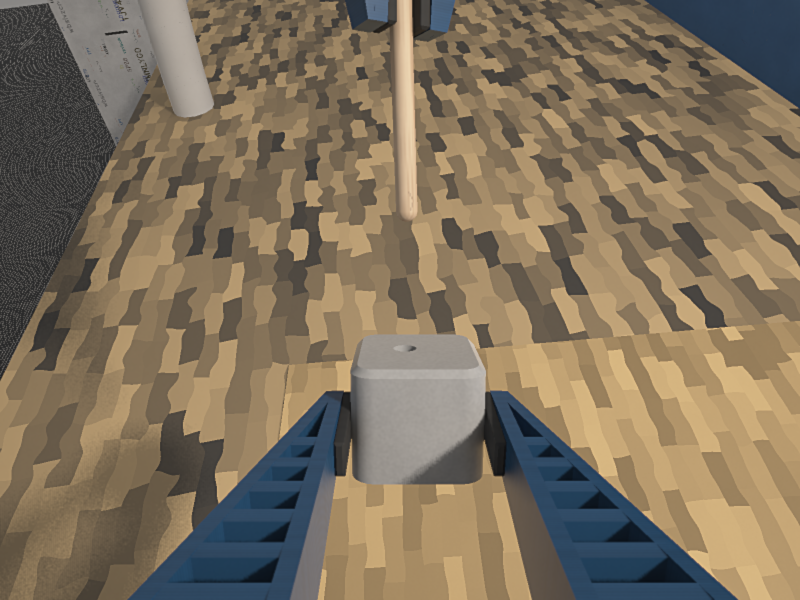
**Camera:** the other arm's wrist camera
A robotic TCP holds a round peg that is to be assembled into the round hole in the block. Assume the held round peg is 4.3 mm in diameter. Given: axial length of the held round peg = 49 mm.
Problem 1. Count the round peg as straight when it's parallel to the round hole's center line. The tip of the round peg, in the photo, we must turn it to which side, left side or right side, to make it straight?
left

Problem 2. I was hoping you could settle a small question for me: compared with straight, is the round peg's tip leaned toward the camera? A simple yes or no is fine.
No

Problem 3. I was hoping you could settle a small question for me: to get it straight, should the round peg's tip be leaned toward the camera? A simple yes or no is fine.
Yes

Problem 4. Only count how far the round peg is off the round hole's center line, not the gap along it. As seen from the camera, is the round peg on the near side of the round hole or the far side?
near

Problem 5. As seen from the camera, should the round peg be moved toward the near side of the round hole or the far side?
far

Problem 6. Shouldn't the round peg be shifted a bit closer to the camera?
No
